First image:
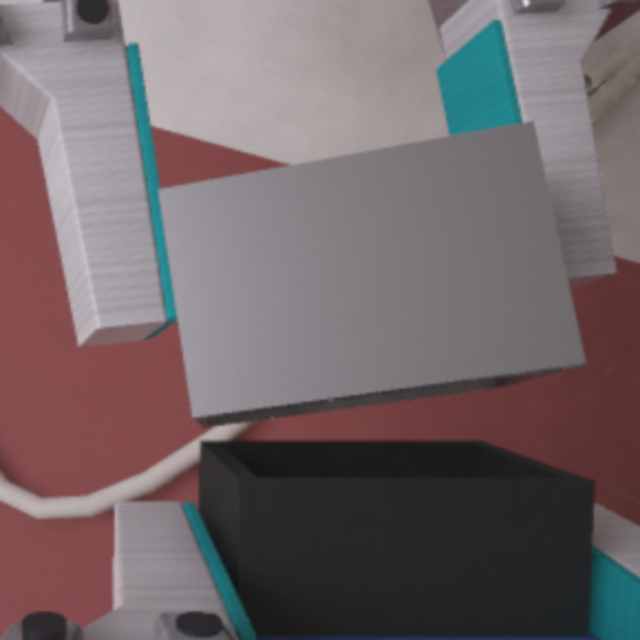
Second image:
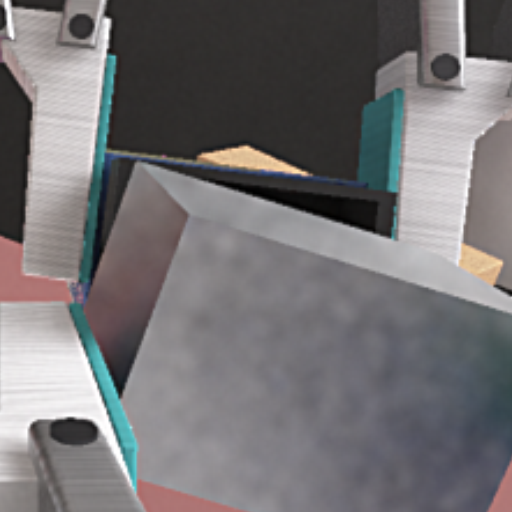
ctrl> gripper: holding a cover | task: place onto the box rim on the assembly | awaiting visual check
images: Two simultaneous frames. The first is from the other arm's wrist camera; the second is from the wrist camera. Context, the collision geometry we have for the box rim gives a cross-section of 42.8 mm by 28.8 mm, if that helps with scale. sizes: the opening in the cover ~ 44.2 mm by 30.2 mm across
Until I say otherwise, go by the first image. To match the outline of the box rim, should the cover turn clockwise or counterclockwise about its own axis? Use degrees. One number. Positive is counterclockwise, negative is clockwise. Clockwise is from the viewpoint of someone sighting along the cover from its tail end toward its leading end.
10.5
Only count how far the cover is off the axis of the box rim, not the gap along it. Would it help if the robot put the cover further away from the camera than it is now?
No
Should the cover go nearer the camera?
Yes
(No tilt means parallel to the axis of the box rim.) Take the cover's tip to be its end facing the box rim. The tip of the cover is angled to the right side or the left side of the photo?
It is angled to the right side.
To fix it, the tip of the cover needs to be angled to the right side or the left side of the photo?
It needs to be angled to the left side.
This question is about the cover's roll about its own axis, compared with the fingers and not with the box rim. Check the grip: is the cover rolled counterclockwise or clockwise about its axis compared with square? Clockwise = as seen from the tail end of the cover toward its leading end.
Clockwise
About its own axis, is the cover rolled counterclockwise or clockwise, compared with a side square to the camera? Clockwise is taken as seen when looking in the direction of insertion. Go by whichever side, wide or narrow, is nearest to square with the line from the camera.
Counterclockwise
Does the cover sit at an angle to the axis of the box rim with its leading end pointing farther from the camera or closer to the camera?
Closer
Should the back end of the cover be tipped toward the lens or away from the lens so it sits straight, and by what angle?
Toward the lens, 9.3°
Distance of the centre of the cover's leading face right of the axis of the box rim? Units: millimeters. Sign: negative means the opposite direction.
-1.7
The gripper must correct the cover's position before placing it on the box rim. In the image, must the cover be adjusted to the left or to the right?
To the right
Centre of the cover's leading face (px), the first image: (363, 401)
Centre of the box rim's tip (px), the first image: (374, 458)
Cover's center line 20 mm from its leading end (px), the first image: (339, 265)
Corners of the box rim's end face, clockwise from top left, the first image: (199, 440), (481, 440), (595, 481), (239, 481)
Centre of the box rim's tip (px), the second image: (245, 264)
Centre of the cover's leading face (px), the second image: (247, 308)
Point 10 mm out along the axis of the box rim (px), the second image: (259, 270)
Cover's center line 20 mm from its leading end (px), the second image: (295, 362)
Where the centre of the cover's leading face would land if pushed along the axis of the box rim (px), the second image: (238, 302)
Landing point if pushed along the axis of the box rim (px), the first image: (362, 450)
